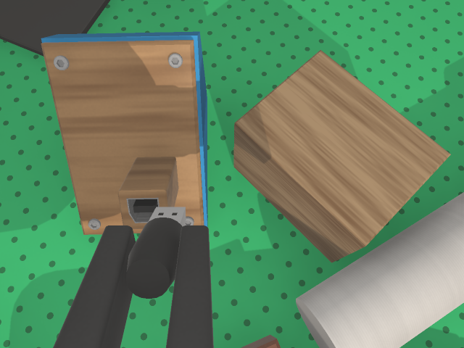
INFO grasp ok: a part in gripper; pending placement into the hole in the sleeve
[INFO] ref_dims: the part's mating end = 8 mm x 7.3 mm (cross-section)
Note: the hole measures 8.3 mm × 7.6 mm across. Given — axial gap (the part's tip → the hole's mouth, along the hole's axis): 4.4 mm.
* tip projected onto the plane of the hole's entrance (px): [173, 210]
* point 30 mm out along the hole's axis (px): [117, 283]
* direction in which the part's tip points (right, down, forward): [-0.01, -0.26, 0.97]
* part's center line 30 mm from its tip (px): [149, 275]

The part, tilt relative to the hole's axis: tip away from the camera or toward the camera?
away

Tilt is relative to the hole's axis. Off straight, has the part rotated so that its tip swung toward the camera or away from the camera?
Away from the camera
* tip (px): [171, 219]
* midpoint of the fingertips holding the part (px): [159, 245]
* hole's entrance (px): [144, 210]

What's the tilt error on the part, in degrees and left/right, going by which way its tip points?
4° right

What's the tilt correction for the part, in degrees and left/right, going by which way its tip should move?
4° left
